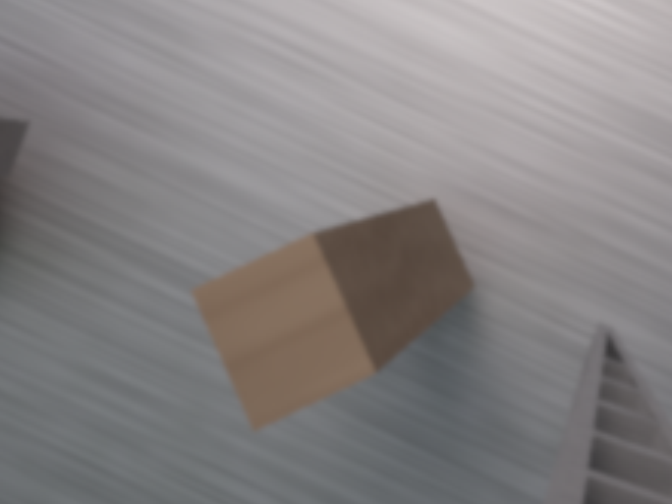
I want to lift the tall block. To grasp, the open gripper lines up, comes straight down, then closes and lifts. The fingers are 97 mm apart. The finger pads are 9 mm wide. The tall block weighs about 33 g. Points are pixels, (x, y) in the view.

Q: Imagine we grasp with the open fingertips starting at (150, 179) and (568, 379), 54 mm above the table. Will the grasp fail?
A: No
